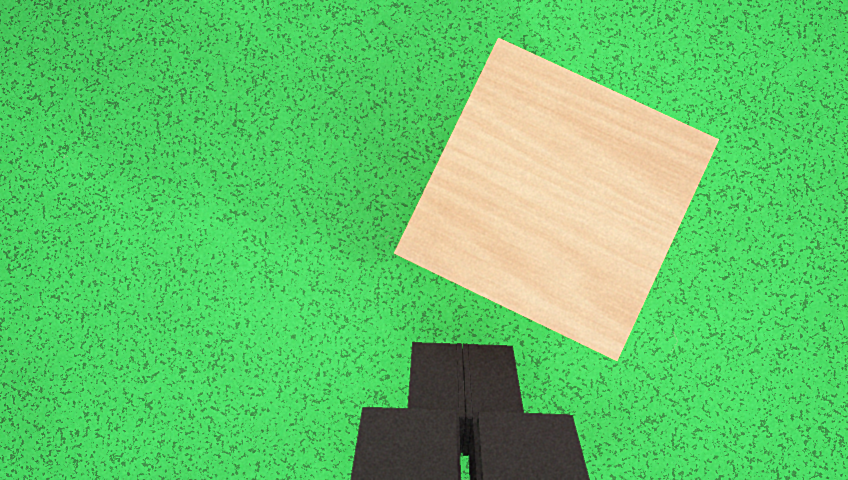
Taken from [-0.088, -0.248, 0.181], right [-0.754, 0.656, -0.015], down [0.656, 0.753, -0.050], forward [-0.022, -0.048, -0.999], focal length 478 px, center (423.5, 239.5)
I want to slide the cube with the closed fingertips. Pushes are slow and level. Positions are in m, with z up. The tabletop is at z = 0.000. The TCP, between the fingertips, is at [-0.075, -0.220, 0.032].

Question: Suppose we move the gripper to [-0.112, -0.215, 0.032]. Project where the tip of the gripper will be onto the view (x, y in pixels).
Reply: [558, 294]

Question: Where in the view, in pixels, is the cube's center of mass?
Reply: [531, 210]

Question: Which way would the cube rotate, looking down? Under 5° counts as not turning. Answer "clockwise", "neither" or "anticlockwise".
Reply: anticlockwise
